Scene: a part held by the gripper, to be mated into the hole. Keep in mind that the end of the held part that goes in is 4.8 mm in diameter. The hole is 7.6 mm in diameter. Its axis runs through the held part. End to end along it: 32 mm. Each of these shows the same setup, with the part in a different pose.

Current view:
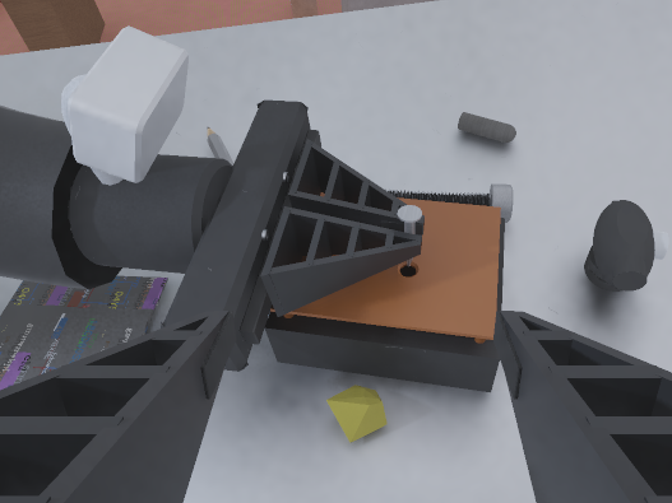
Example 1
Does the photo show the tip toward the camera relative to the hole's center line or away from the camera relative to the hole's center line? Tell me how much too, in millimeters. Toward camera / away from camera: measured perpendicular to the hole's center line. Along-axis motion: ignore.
away, 1.7 mm
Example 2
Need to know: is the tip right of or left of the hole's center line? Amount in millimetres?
right, 0.3 mm
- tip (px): [408, 266]
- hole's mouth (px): [408, 269]
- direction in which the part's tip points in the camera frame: [0.03, 0.70, 0.71]

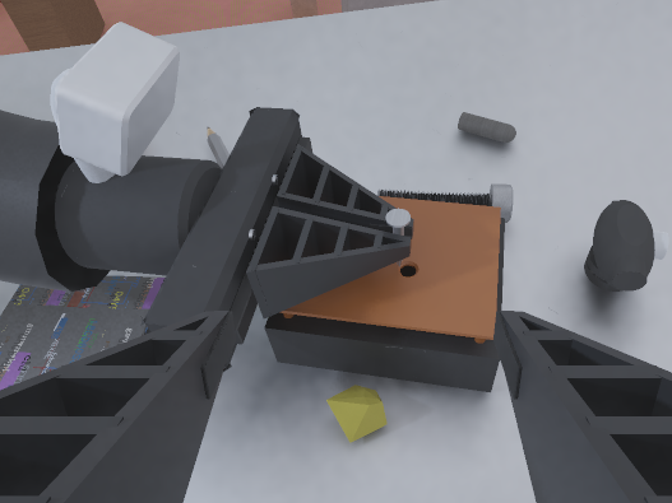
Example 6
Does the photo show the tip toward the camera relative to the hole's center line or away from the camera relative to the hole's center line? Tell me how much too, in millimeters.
away, 1.0 mm
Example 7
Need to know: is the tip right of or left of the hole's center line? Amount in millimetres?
left, 4.2 mm
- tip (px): [399, 266]
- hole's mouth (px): [408, 269]
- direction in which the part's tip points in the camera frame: [0.04, 0.64, 0.77]

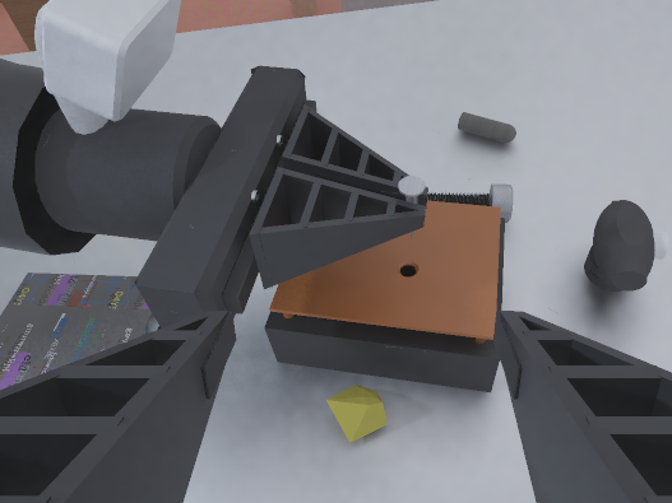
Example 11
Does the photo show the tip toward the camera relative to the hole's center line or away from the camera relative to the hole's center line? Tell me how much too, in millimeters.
away, 1.3 mm
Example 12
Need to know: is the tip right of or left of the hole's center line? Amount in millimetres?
right, 1.6 mm
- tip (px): [411, 238]
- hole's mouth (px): [408, 269]
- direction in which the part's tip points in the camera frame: [0.05, 0.60, 0.80]
